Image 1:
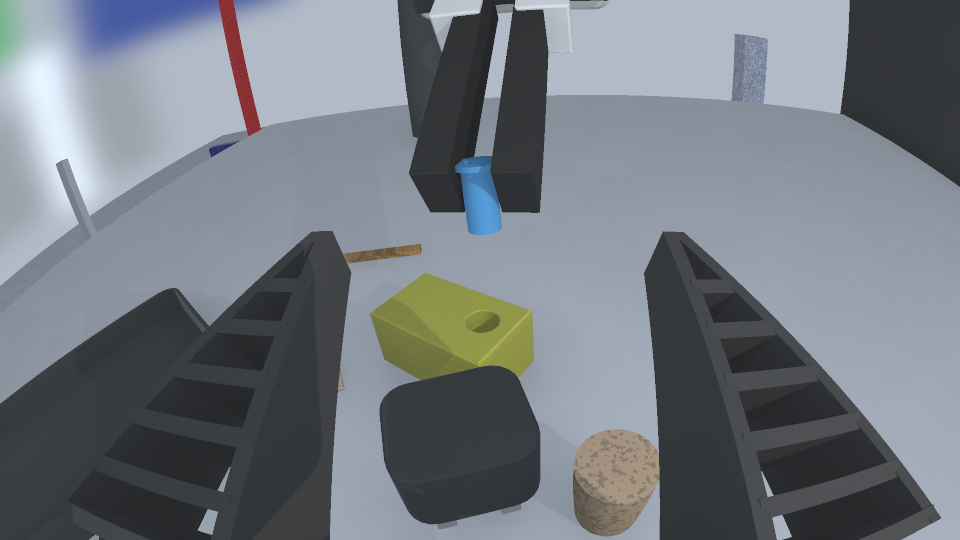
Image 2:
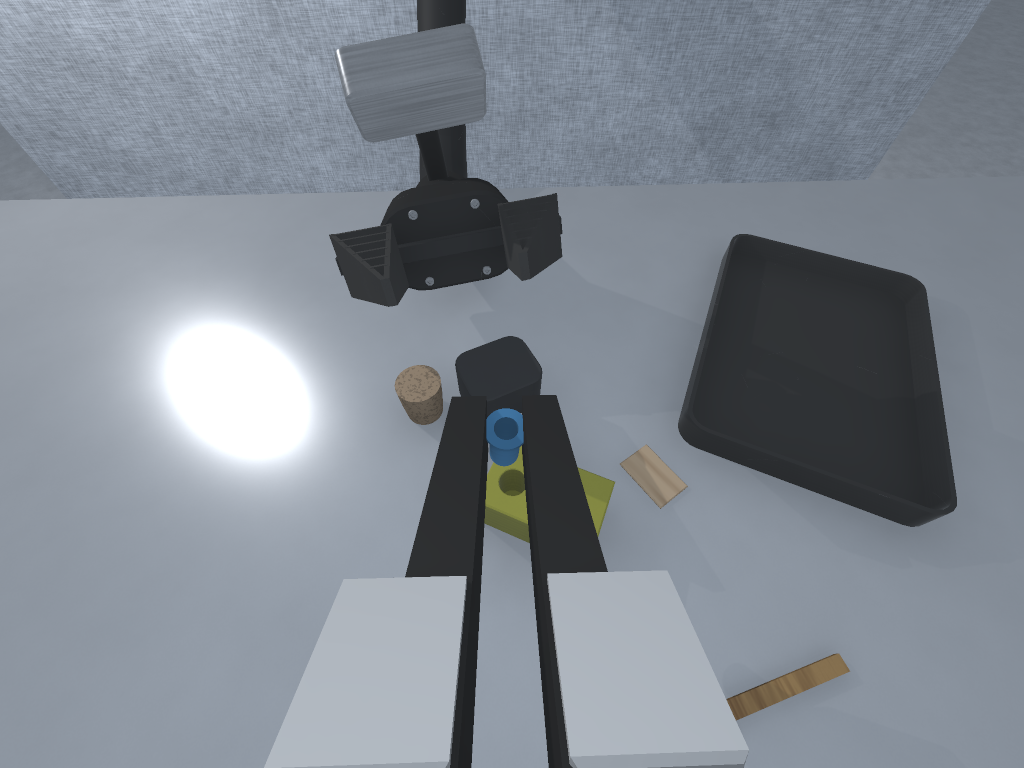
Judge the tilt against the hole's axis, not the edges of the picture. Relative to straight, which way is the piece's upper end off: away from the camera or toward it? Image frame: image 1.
Its upper end is off away from the camera.
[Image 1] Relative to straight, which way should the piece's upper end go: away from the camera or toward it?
Its upper end should go toward the camera.
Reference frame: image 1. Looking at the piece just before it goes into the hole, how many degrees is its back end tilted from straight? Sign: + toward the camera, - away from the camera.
-7°
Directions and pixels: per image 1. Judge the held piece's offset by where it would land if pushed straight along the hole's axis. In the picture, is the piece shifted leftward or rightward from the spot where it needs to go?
It's shifted rightward.
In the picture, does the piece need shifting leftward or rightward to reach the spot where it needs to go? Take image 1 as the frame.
It needs shifting leftward.
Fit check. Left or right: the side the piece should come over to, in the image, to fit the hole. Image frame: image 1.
Left
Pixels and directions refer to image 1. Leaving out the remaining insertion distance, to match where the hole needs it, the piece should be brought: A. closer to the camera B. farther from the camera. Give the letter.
A
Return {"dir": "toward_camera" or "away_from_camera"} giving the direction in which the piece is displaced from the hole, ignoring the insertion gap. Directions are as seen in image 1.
{"dir": "away_from_camera"}
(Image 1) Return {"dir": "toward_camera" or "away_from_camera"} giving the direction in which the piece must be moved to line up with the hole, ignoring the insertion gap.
{"dir": "toward_camera"}
